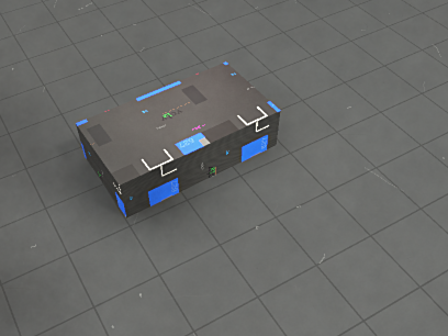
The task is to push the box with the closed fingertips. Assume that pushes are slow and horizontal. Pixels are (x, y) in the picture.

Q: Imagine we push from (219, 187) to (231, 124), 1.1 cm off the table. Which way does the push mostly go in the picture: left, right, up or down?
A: up

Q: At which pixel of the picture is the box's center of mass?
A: (179, 134)

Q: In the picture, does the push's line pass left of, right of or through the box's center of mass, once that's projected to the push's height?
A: Right of it

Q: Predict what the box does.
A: It slides, and turns counterclockwise by about 30° (seen from above).
